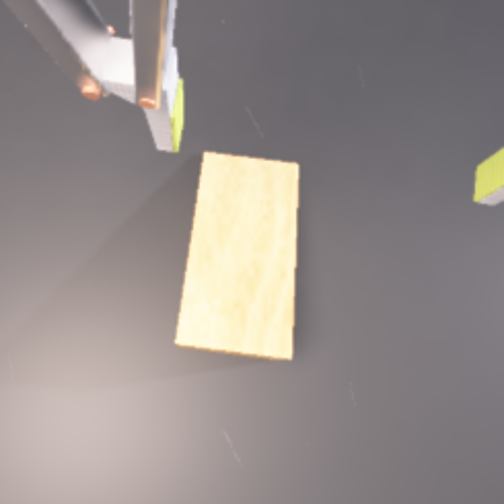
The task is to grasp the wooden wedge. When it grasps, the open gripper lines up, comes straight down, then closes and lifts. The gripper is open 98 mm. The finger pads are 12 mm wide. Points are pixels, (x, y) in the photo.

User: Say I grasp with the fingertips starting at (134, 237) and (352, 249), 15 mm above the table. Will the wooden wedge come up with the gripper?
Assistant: Yes.
